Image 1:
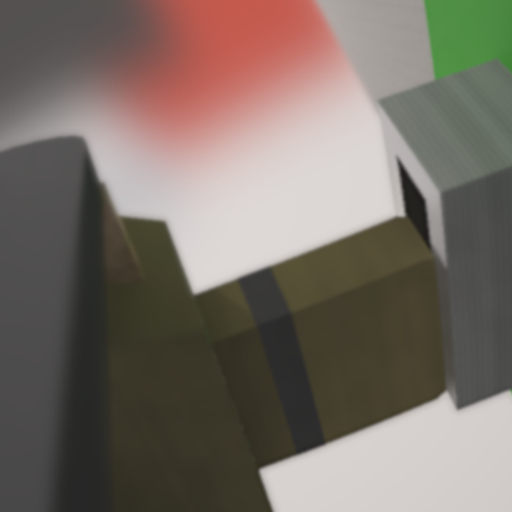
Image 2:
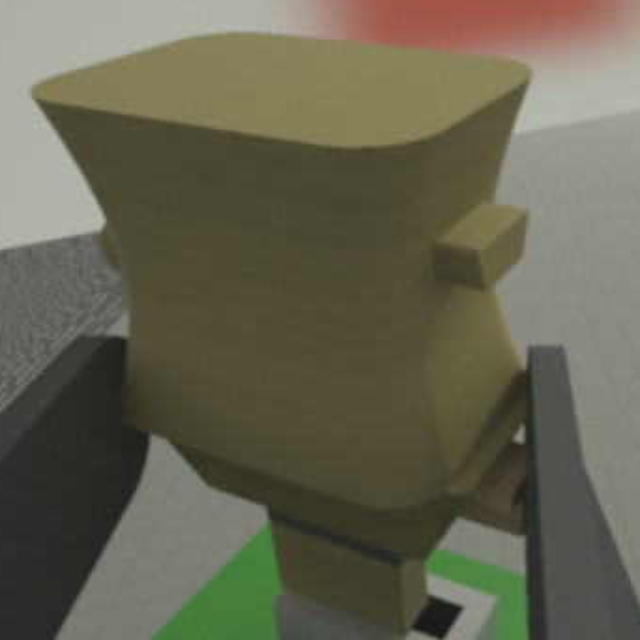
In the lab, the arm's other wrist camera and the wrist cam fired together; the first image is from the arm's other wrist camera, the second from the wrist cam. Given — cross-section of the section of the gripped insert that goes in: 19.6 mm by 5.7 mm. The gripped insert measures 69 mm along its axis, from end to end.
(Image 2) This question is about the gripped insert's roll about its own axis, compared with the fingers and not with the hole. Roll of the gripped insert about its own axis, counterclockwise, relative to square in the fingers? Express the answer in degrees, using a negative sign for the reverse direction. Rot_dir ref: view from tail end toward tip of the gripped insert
-25
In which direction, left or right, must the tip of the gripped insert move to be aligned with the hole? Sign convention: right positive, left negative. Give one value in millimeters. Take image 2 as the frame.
4.2
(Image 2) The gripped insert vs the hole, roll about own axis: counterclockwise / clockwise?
Clockwise
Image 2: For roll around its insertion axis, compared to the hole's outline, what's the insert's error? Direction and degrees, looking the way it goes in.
Clockwise 2°
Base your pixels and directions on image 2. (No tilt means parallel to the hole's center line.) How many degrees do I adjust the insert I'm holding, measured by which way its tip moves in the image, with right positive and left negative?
-2°
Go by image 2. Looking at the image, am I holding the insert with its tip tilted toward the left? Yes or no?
No
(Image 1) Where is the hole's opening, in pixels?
(421, 264)
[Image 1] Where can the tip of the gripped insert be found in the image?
(429, 309)
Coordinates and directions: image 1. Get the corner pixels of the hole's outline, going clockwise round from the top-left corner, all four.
(395, 153), (426, 199), (442, 363), (417, 316)
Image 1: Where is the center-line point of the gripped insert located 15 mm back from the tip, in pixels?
(273, 372)
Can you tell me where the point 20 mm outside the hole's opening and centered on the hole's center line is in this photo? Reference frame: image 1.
(206, 339)
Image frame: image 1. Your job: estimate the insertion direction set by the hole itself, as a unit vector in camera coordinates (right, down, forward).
[0.95, -0.32, -0.07]
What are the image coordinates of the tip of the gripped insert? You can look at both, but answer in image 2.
(354, 598)
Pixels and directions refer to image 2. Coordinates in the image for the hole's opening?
(386, 599)
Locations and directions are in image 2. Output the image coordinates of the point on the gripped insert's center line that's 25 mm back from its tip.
(335, 449)
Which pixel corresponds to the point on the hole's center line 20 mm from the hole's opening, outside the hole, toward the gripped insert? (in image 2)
(379, 480)
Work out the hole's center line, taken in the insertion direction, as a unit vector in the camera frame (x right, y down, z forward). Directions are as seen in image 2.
[-0.02, 0.87, 0.49]
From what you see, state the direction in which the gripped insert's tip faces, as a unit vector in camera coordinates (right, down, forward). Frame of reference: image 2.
[0.01, 0.85, 0.52]
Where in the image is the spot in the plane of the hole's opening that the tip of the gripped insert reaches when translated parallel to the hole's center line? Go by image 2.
(354, 600)
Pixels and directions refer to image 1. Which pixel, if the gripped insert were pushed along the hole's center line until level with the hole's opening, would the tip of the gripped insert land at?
(432, 308)
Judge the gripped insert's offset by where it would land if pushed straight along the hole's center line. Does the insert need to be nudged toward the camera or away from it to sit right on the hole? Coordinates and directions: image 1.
Toward it
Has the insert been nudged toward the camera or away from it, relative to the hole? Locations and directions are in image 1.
Away from it
